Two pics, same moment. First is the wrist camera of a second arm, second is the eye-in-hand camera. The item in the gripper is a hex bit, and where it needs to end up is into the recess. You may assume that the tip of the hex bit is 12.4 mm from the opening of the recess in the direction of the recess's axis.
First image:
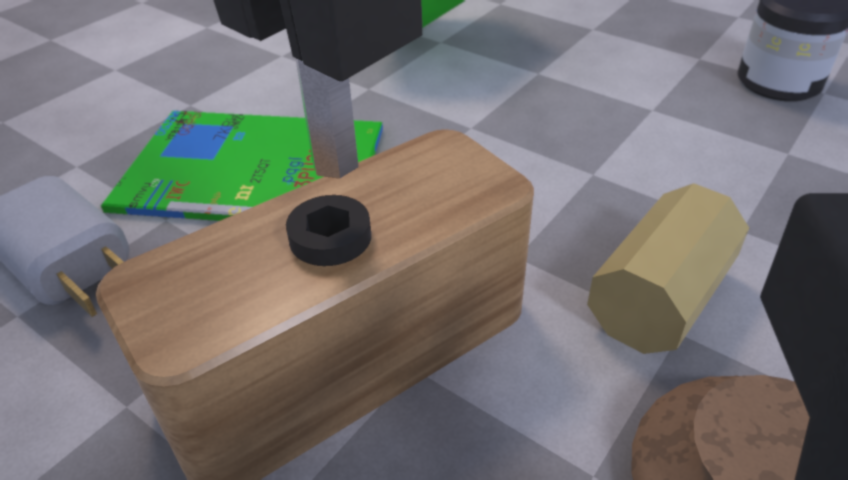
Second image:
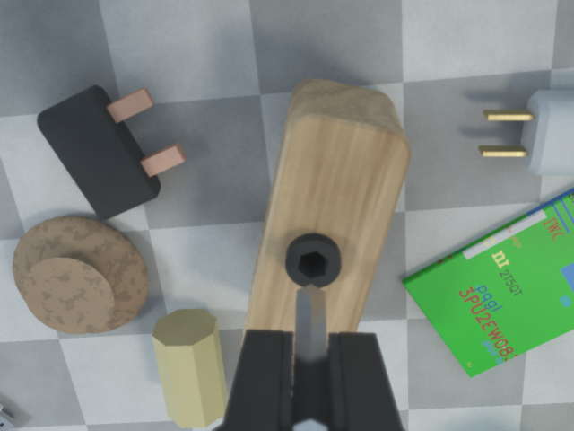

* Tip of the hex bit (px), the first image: (335, 166)
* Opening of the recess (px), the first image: (327, 220)
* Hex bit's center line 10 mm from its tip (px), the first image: (329, 123)
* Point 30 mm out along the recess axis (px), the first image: (308, 93)
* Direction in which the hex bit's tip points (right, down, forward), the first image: [0.02, 0.74, 0.67]
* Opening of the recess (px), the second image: (313, 265)
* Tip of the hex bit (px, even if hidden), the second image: (310, 296)
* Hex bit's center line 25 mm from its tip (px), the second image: (310, 351)
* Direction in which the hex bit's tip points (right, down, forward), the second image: [0.04, -0.45, 0.89]
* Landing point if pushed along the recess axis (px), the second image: (310, 274)
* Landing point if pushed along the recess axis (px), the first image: (342, 214)
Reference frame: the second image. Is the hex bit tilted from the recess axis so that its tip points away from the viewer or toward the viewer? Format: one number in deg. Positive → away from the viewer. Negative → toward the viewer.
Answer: 0.0
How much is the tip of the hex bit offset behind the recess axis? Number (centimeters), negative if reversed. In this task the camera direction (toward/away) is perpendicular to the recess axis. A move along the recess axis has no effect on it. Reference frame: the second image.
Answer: 0.33
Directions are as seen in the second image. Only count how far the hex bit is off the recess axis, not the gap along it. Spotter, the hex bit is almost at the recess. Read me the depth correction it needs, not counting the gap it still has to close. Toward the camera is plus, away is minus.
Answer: +3.3 mm
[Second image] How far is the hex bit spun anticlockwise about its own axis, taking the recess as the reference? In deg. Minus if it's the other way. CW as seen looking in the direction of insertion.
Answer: 10.6
